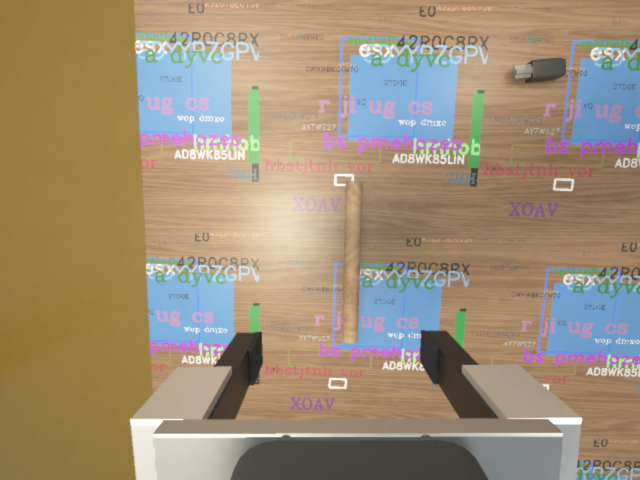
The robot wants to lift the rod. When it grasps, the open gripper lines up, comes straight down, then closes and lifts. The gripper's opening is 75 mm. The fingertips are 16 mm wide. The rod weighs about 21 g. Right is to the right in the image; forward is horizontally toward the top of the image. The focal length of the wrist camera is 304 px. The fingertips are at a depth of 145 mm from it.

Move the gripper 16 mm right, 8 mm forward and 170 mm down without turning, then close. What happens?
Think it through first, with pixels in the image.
Open fingertips: [311, 262] and [384, 261]
Their height above the table: 8 mm
Way in: clear.
The fingers overlap it by 9 mm from their tips.
Width at the pads: 16 mm
Once gripped, the pads press on it head-on.
Weight: about 21 g
Center of mass: [351, 263], 2 mm horizontally from the middle of where it's gripped
The pads can hold that.
Answer: It's held firmly, and lifts cleanly.
